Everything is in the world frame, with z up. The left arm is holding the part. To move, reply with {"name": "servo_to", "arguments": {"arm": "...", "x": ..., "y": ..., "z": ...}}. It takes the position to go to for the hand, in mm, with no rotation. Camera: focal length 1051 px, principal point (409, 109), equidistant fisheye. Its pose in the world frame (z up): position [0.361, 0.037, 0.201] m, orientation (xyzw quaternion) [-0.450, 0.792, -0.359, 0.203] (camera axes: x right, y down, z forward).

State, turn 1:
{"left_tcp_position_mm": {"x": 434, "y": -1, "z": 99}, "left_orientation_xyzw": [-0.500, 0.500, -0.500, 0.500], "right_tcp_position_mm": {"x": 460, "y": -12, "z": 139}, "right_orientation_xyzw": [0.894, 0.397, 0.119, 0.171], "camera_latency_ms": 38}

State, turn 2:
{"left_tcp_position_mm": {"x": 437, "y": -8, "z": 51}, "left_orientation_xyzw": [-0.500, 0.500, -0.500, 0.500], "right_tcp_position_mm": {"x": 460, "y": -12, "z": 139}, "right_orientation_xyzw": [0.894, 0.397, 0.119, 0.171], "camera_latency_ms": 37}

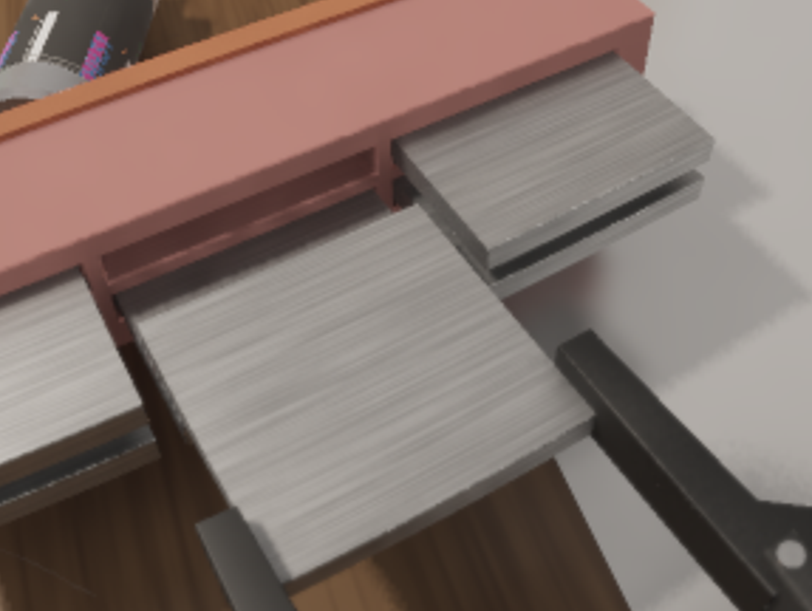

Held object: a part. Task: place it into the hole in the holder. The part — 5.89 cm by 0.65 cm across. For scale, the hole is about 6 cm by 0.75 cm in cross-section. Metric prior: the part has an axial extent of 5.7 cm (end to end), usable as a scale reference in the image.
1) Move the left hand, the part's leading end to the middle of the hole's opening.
{"name": "servo_to", "arguments": {"arm": "left", "x": 454, "y": -8, "z": 51}}
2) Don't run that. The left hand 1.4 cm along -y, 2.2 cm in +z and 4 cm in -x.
{"name": "servo_to", "arguments": {"arm": "left", "x": 397, "y": -22, "z": 73}}
